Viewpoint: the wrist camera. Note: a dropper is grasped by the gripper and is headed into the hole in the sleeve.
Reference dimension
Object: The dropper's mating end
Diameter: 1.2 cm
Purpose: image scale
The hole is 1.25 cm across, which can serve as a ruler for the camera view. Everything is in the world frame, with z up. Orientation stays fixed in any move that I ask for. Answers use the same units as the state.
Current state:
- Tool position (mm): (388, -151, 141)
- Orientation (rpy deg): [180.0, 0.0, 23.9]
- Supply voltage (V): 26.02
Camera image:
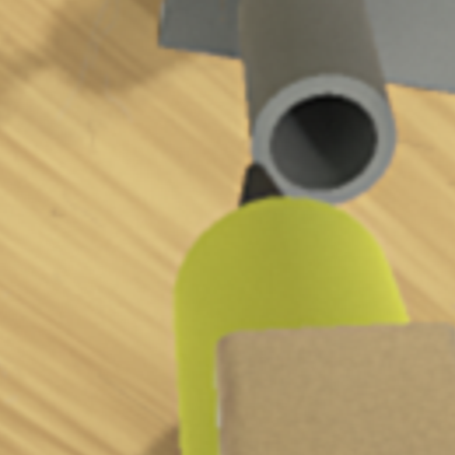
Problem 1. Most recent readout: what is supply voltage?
26.02 V

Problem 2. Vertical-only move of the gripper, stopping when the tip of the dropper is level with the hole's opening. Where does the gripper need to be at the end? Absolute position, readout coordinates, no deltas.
(388, -151, 139)
